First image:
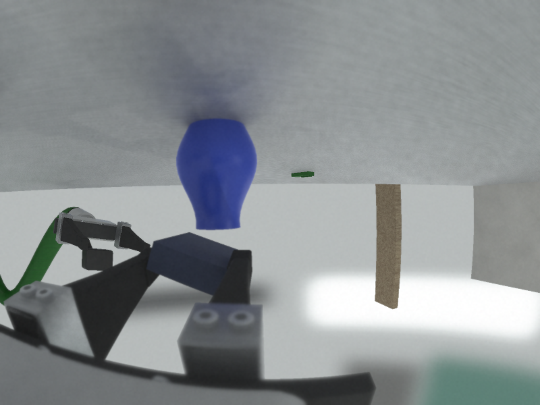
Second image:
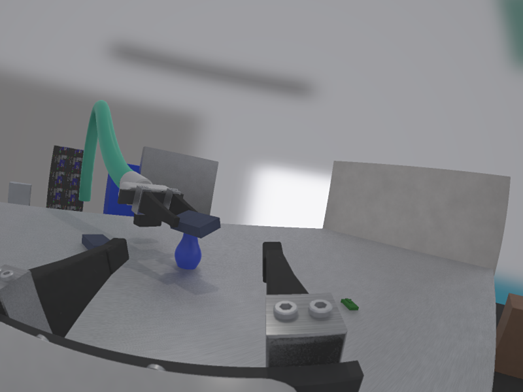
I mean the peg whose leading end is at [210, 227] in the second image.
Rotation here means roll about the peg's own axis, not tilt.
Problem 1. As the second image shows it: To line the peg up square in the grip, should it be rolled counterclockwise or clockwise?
Clockwise
